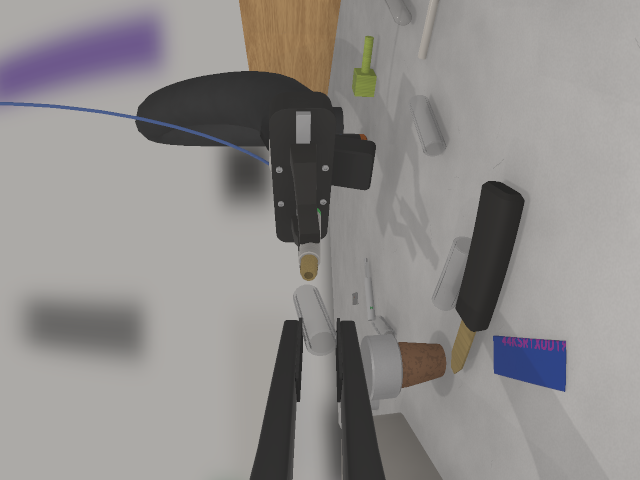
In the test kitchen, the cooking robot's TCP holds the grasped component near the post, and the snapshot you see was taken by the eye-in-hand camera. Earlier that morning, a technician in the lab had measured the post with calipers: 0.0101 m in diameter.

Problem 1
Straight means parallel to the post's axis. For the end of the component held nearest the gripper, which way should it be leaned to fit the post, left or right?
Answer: left
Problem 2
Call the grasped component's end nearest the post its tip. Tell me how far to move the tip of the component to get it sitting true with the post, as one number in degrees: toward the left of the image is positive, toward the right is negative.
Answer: -11°
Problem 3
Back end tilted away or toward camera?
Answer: toward
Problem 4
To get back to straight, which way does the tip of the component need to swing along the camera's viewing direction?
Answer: Toward the camera
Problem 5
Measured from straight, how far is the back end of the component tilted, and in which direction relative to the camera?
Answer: 13°, toward the camera
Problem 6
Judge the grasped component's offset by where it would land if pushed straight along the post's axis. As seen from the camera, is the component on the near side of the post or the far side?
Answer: near
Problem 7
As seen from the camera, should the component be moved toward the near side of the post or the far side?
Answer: far
